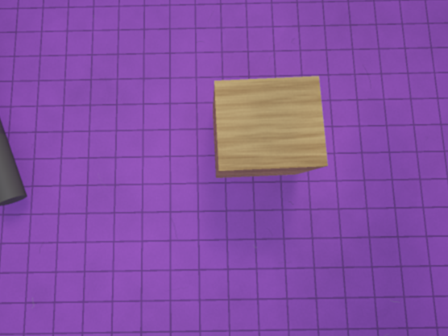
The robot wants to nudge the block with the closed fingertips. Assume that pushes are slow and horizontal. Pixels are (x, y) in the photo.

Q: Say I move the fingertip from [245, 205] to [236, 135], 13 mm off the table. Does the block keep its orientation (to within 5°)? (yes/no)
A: no
